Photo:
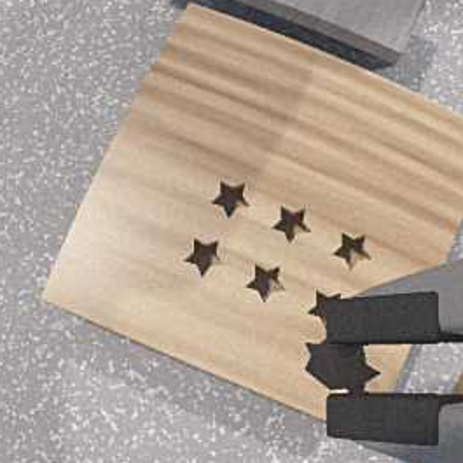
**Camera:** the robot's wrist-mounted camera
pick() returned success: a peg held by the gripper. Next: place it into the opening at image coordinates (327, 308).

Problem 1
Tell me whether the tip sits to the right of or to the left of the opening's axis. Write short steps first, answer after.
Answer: Tip at (323,356), opening at (327,308)
Gap along the axis ≈ 45.1 mm
Pushed straight in, it lands at (305,355)
Its miss has a component of 22.1 px left
Scale that way ≈ 3.5 px/mm
Offset = 22.1 / 3.5 = 6.3 mm
Answer: Left

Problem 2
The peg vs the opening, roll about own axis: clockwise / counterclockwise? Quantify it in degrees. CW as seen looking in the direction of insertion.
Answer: 22° counterclockwise

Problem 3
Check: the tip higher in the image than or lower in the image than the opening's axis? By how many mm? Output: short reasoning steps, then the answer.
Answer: Tip at (323,356), opening at (327,308)
Gap along the axis ≈ 45.1 mm
Pushed straight in, it lands at (305,355)
Its miss has a component of 47.4 px toward the bottom of the picture
Scale that way ≈ 3.52 px/mm
Offset = 47.4 / 3.52 = 13.5 mm
Answer: 13.5 mm lower

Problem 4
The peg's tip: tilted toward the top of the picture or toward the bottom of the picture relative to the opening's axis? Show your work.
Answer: Tip at (323,356)
20 mm back along its center line: (345,368)
If it were straight, that would be at (335,356)
The difference has a component of 12.4 px toward the bottom of the picture
At about 5.61 px/mm, that's 12.4 / 5.61 = 2.2 mm
Its rear end leans asin(2.2 / 20) = 6° that way, so its tip points toward the top of the picture
Answer: Up

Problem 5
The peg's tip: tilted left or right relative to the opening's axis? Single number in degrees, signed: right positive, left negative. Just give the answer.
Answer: -5

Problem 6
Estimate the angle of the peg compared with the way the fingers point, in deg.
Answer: 40

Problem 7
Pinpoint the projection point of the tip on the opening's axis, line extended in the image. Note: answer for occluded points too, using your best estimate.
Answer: (352,292)
